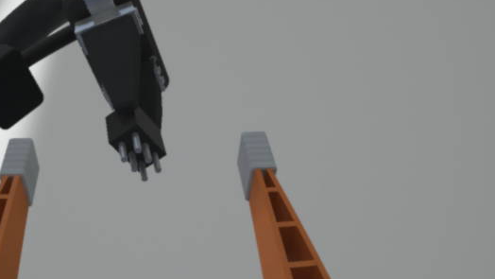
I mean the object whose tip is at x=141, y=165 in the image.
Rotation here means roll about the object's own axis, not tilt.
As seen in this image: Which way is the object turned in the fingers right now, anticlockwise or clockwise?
anticlockwise

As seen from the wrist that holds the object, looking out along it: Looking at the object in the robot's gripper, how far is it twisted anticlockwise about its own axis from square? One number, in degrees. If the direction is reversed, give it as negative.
-16.8

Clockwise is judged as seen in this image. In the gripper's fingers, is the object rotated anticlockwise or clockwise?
anticlockwise

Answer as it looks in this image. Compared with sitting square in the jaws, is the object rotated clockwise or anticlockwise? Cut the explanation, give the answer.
anticlockwise
